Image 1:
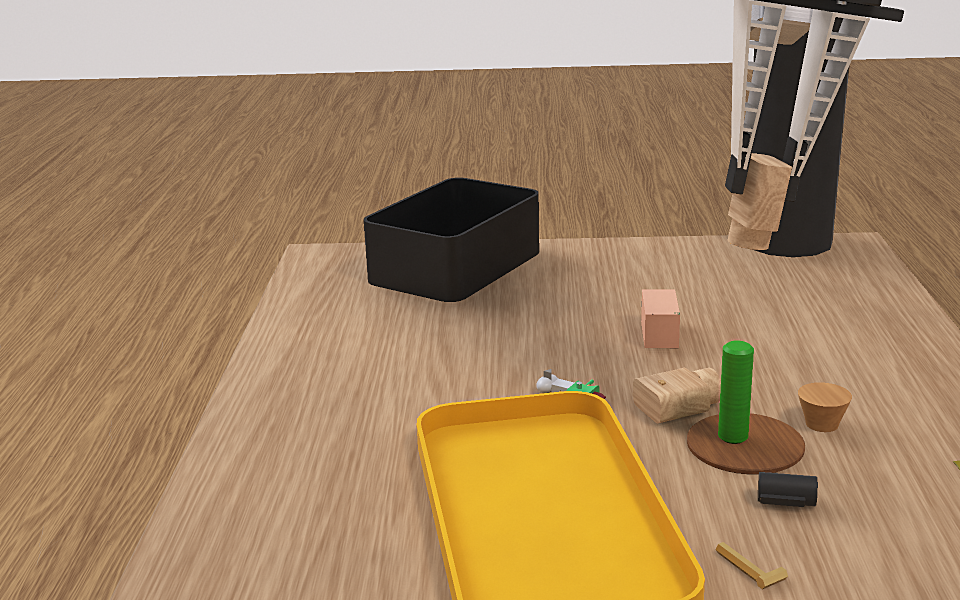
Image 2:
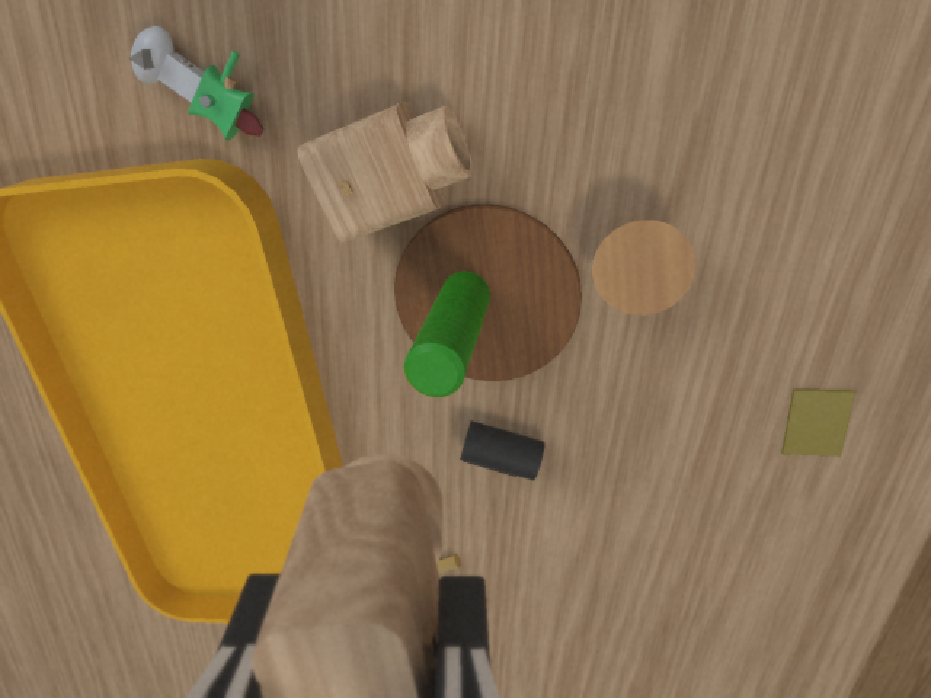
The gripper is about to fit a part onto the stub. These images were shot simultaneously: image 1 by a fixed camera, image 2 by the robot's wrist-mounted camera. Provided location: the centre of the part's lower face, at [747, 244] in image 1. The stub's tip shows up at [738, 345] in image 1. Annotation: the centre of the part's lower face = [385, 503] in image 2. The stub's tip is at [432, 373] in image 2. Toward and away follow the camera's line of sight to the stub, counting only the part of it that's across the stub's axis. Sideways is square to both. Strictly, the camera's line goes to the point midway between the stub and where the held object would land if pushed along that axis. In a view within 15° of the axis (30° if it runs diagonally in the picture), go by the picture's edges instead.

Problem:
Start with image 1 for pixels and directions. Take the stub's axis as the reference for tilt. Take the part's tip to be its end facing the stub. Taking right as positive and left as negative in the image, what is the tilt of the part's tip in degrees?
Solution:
-9°
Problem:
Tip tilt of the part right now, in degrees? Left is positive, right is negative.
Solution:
+9°
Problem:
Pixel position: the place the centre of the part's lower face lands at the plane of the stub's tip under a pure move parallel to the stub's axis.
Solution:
[741, 342]
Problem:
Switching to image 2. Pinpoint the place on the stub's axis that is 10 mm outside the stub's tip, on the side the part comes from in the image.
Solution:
[425, 392]
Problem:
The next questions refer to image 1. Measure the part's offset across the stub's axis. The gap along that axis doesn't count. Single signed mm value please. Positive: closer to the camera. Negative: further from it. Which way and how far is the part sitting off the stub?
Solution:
-4.9
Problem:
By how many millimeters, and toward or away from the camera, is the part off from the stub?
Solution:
4.9 mm away from the camera.
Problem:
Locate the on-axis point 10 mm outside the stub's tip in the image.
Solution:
[739, 329]
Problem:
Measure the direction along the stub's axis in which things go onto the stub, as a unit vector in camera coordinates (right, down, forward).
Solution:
[0.03, 0.92, 0.39]
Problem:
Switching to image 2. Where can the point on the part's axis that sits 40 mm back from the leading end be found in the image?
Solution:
[356, 680]
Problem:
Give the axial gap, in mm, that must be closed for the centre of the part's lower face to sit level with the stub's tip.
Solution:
58.3 mm
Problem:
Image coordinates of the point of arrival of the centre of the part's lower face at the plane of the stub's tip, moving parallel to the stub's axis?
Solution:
[443, 360]
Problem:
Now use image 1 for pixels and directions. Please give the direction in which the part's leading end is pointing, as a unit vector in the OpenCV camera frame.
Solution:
[-0.14, 0.94, 0.30]
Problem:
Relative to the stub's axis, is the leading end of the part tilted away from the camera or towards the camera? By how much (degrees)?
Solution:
Towards, 7 deg
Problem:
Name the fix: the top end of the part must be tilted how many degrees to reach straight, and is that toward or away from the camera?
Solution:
7 degrees toward the camera
